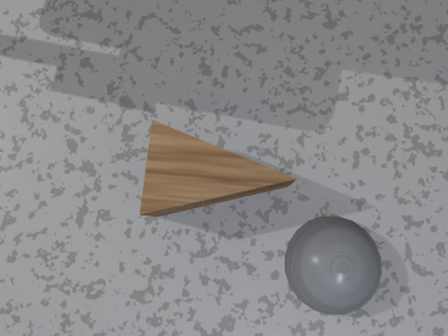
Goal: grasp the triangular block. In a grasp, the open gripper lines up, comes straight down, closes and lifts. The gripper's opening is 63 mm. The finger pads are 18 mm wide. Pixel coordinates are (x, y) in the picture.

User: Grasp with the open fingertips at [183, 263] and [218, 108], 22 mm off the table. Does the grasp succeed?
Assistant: Yes.
